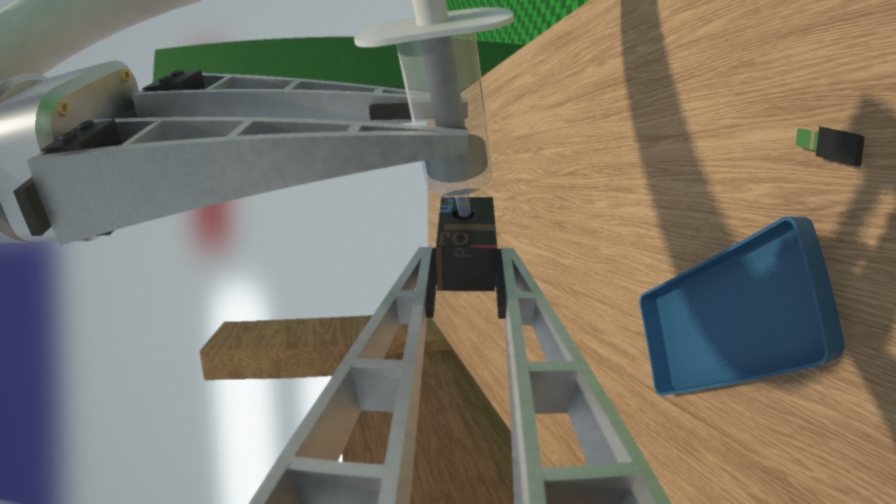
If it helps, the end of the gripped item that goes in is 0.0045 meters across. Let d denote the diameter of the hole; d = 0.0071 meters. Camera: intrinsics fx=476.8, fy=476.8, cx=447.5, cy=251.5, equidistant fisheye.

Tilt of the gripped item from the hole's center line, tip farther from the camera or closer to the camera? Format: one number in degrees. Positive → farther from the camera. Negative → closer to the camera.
6
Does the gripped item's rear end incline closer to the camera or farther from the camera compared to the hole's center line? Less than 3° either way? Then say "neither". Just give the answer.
Closer
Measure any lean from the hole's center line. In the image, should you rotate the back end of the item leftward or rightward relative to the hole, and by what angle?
Rightward, 8°
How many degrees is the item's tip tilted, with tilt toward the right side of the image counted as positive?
8°
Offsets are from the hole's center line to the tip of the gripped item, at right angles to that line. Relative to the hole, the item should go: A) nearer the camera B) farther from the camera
B
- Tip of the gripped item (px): (464, 213)
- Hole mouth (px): (463, 214)
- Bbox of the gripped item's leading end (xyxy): [459, 209, 470, 216]
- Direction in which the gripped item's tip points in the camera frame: [0.15, 0.76, 0.63]
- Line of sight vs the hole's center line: 60°
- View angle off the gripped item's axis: 55°
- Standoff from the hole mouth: 2 mm
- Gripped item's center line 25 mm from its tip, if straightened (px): (465, 135)
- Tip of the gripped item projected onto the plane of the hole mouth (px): (464, 219)
